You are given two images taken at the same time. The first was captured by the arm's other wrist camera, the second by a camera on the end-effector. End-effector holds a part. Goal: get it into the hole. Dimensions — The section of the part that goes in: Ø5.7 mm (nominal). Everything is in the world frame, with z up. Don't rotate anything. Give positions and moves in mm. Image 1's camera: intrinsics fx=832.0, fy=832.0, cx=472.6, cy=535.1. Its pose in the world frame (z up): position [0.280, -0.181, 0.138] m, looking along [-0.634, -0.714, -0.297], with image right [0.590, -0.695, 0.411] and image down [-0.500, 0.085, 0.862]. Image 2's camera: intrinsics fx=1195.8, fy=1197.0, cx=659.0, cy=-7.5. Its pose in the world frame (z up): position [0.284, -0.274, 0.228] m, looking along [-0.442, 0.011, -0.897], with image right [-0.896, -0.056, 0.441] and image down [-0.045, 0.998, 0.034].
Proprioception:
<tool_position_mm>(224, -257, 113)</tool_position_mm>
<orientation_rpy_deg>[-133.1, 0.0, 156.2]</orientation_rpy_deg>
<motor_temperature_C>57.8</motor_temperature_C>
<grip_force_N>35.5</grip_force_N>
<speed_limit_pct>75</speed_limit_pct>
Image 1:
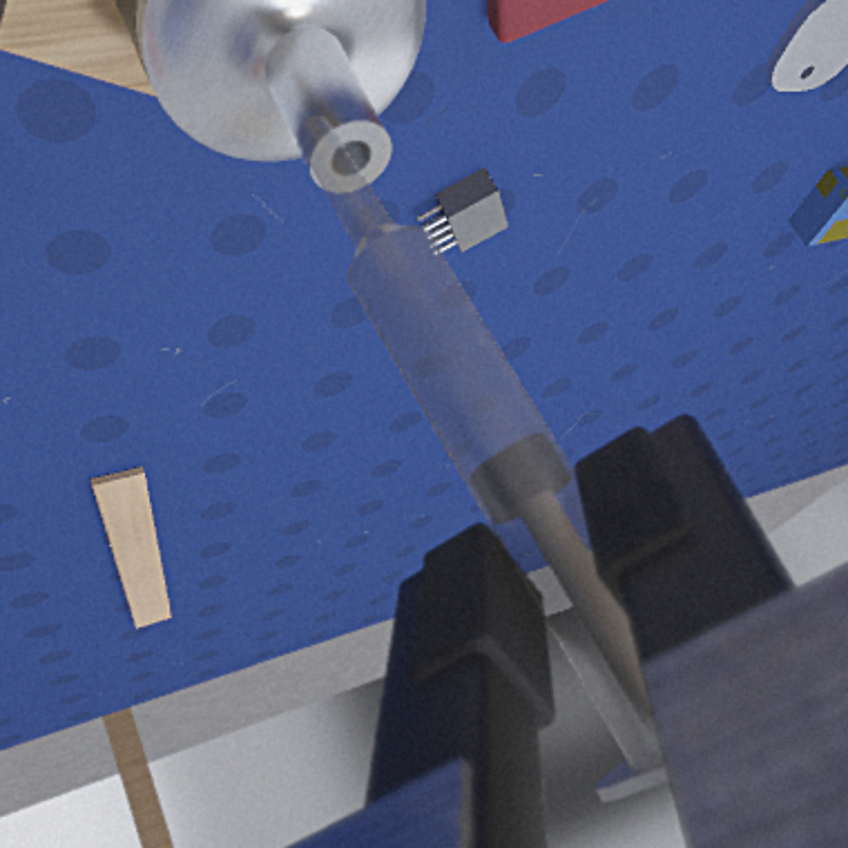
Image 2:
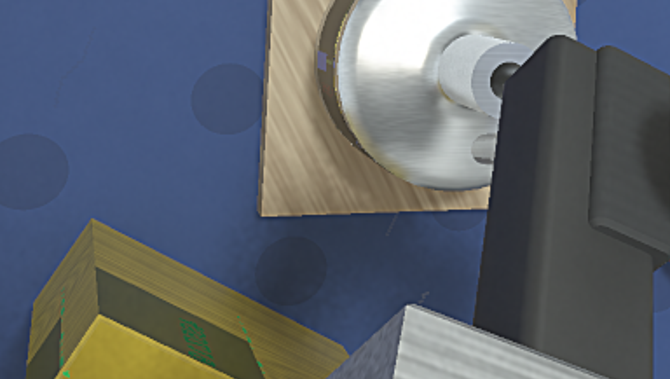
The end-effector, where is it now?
(224, -257, 113)
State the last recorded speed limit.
75%
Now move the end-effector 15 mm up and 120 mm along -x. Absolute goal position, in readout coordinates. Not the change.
(104, -257, 128)
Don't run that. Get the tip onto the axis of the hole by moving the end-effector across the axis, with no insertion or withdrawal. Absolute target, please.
(220, -267, 113)
